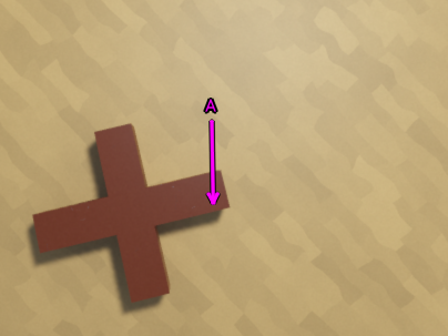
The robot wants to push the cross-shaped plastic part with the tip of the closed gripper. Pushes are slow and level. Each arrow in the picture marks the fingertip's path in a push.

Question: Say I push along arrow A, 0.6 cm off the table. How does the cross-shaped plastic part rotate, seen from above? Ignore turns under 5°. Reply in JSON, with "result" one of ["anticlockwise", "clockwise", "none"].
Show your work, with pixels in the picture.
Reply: The push goes from (211, 121) to (213, 202).
In the picture, it goes mostly down.
The center of mass is at (132, 209).
The push's line passes right of the center of mass.
Pushing down, right of the center of mass, turns it clockwise.
Answer: {"result": "clockwise"}
